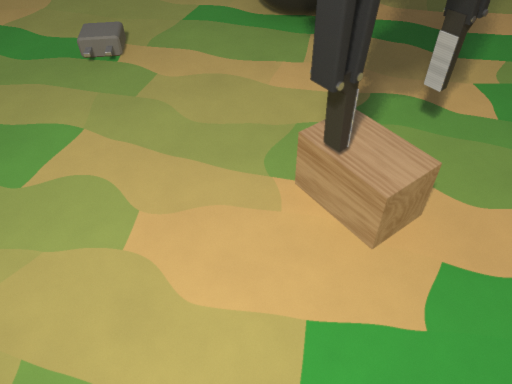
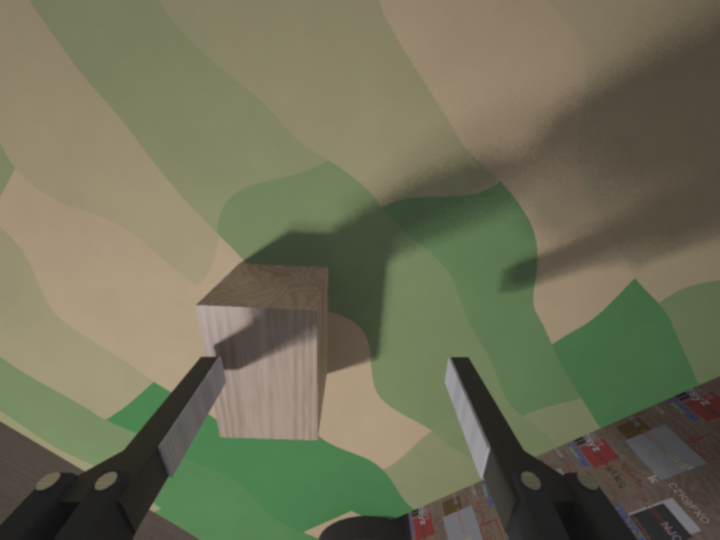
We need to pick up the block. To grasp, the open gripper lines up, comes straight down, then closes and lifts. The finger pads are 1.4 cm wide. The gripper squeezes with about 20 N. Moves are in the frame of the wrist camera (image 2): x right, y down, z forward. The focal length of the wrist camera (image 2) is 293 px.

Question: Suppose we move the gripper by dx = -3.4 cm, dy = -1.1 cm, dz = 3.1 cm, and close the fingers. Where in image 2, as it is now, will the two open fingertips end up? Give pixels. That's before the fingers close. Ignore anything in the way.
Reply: [189, 330] and [369, 331]

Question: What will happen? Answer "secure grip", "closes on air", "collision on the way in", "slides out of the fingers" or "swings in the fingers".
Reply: secure grip
